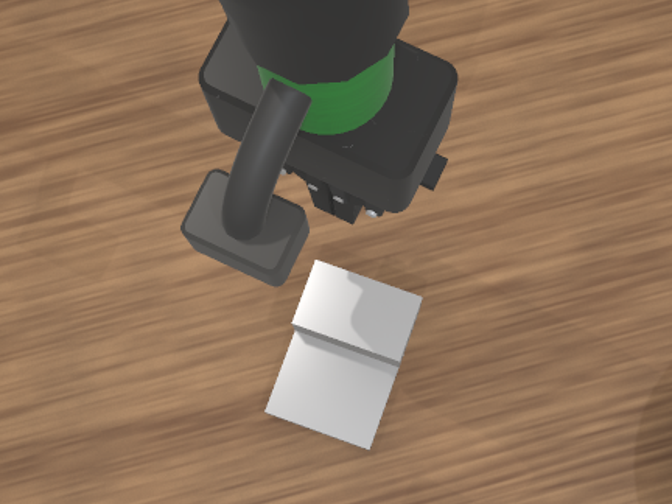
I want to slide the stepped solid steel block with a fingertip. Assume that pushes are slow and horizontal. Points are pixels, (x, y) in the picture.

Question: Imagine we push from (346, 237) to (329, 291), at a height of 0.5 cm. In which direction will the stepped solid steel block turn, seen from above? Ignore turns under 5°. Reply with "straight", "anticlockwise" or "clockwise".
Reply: anticlockwise
